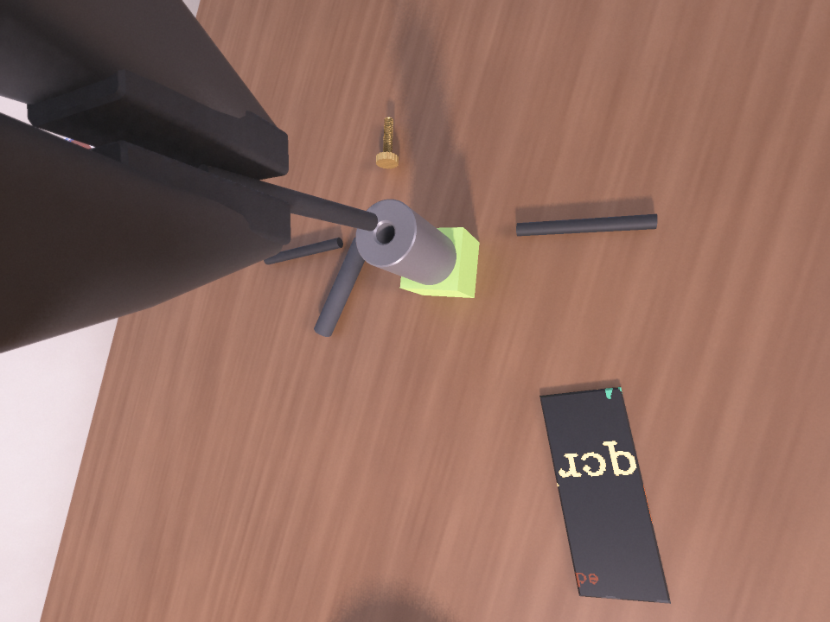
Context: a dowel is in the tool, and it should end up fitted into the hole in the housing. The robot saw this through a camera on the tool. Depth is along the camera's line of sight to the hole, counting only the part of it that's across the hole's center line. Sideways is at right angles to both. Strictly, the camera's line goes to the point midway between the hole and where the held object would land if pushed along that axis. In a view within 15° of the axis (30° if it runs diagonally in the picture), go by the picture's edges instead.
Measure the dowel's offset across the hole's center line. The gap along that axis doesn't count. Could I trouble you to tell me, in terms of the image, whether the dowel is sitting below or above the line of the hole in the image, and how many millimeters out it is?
Above, 0.7 mm

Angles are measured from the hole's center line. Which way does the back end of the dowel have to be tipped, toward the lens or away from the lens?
Toward the lens

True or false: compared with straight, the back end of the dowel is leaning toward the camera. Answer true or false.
false

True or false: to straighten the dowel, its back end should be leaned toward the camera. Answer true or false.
true

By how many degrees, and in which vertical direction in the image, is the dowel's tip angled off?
10° up

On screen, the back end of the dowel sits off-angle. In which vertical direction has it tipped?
Down

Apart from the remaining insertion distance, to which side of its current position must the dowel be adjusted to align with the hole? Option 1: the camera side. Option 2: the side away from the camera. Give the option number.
1
